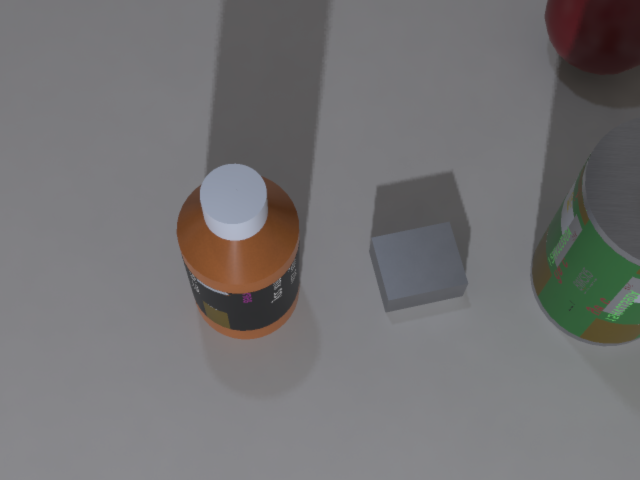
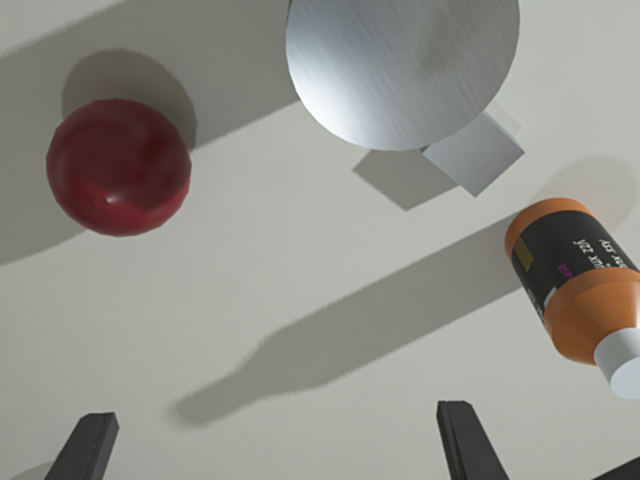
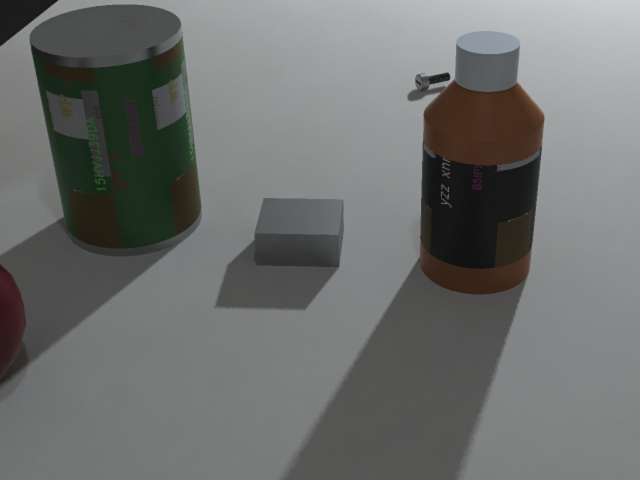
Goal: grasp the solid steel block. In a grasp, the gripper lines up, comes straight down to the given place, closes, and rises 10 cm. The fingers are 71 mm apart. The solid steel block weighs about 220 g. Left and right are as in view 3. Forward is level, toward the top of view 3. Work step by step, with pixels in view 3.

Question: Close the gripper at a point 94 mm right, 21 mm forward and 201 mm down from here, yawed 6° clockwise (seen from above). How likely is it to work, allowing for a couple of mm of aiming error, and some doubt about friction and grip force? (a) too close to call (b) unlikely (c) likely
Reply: Open fingertips: (239, 267) and (362, 226)
Their height above the table: 9 mm
Way in: clear.
The fingers overlap it by 10 mm from their tips.
They meet a corner or a slope.
That's too steep for friction to hold.
Answer: b
